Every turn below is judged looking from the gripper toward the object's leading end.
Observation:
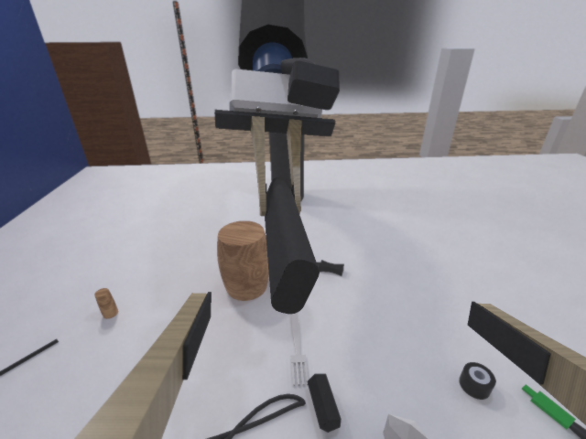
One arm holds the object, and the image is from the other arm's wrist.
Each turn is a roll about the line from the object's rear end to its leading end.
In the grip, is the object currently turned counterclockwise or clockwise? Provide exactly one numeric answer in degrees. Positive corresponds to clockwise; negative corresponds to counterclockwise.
-17

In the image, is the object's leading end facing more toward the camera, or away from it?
Toward

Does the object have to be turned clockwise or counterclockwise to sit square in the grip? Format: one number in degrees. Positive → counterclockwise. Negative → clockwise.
-17
